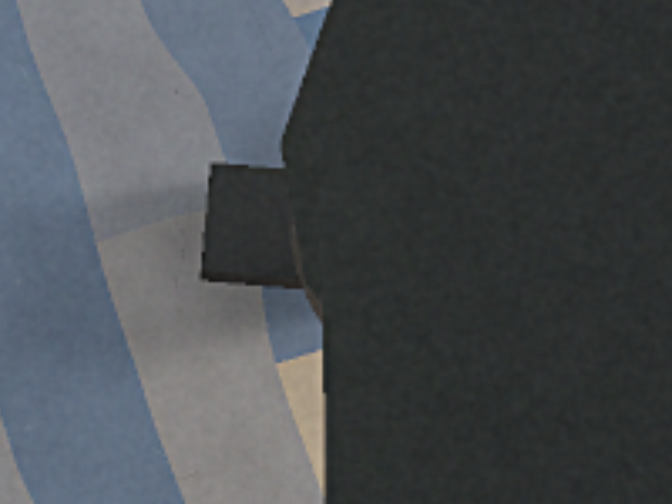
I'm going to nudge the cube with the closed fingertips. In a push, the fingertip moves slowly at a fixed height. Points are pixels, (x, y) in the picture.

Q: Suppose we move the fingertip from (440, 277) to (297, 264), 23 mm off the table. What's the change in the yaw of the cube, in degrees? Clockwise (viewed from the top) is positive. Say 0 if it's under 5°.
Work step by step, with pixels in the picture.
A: In the picture, it goes mostly left.
The center of mass is at (257, 228). Projected to the push's height, it's at (259, 224).
The push's line passes below the center of mass.
Pushing left, below the center of mass, turns it clockwise.
Answer: 12
